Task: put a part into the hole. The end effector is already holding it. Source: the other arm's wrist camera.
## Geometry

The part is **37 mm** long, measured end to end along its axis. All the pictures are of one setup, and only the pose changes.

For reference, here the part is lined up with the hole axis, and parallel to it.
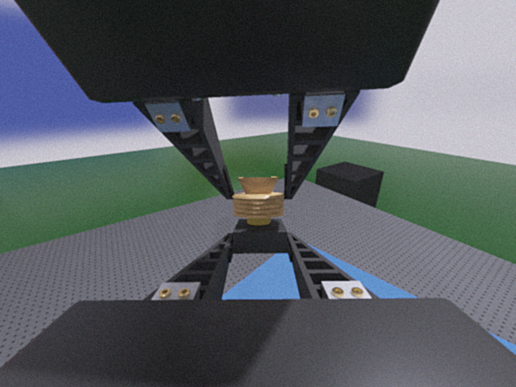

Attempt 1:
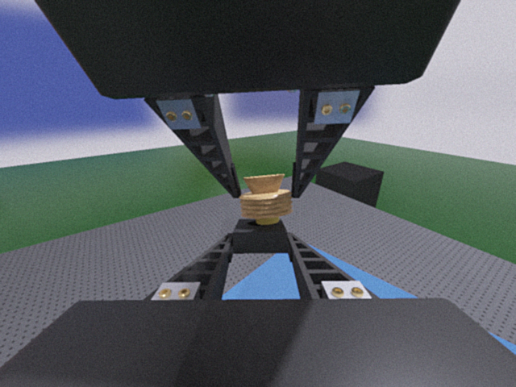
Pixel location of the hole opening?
(258, 223)
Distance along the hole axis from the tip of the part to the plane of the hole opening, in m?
0.0014 m

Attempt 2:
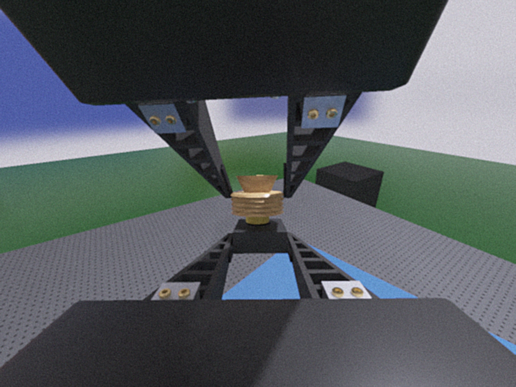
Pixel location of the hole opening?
(258, 223)
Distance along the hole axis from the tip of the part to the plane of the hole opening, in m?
0.0018 m

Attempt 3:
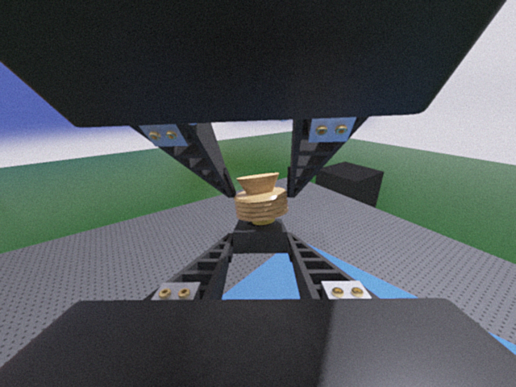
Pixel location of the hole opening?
(258, 223)
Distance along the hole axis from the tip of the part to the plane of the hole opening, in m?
0.0021 m

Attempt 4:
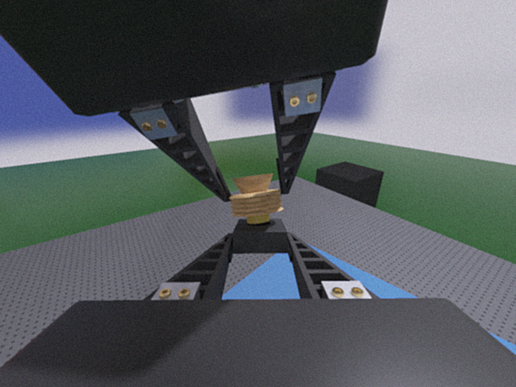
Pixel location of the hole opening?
(258, 223)
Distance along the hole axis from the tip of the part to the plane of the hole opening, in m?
0.0017 m
